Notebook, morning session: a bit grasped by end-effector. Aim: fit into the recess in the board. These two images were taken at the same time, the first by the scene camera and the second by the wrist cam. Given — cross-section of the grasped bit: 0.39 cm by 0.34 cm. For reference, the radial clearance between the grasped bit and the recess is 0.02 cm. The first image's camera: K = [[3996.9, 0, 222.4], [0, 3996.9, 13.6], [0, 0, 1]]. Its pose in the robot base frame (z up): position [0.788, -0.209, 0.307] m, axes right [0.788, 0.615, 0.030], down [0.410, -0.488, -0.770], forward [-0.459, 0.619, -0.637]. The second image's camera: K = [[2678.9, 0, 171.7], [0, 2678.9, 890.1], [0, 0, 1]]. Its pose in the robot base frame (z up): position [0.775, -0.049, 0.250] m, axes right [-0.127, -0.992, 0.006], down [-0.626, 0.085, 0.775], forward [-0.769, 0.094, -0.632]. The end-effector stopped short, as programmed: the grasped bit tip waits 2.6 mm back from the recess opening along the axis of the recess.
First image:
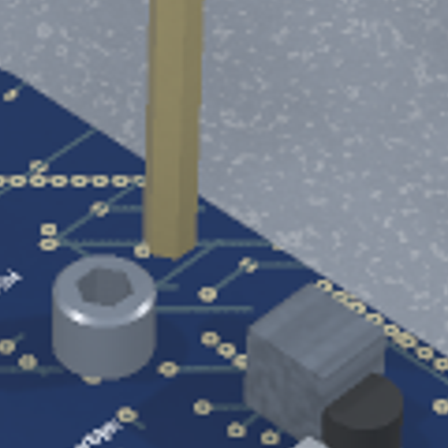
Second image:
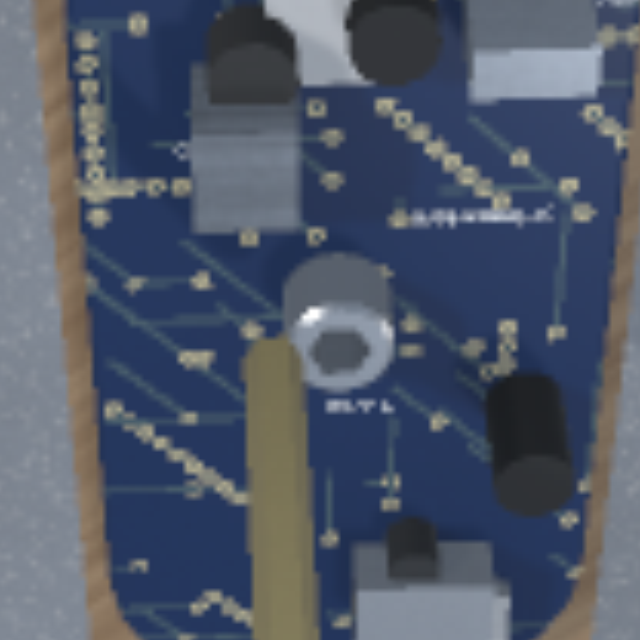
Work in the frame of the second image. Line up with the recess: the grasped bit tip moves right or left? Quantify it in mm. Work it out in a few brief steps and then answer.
Leading end at x=273, y=355, recess at x=340, y=351
Gap along the axis ≈ 2.6 mm
Pushed straight in, it lands at x=272, y=329
Its miss has a component of 66.6 px left
Scale that way ≈ 15.06 px/mm
Offset = 66.6 / 15.06 = 4.4 mm
Final answer: 4.4 mm right
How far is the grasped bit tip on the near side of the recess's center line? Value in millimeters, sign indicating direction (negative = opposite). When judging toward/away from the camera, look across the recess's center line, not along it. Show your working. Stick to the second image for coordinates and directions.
The second image: leading end at x=273, y=355, recess at x=340, y=351
The first image: leading end at x=169, y=243, recess at x=104, y=286
Let g be the gap along the axis, d the offset away from the second image's camera, and s the offset to the right in the second image
s ≈ -4.4 mm
In the second image it looks -0.2 mm out along the axis: 0.64 g + 0.77 d + 0.01 s = -0.2
In the first image it looks 4.6 mm across the axis (right is positive): -0.75 d - 0.66 s = 4.6
Solving: g = 2.5 mm, d = -2.3 mm
Final answer: 2.3
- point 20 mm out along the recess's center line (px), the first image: x=107, y=75
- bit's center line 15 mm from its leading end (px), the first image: x=174, y=85
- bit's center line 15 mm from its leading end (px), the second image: x=280, y=511
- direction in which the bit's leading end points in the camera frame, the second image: [-0.01, -0.78, 0.63]
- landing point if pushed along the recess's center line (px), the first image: x=168, y=270
